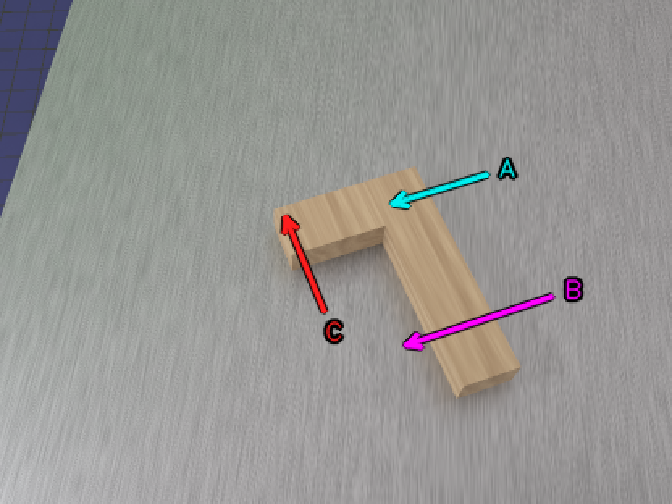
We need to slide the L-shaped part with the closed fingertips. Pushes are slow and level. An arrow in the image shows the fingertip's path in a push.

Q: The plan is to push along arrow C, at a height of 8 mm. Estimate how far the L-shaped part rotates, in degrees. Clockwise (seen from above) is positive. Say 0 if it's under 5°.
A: 25

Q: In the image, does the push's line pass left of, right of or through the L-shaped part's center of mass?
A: Left of it

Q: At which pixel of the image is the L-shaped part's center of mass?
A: (402, 260)

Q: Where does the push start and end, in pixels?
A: From (324, 310) to (285, 217)
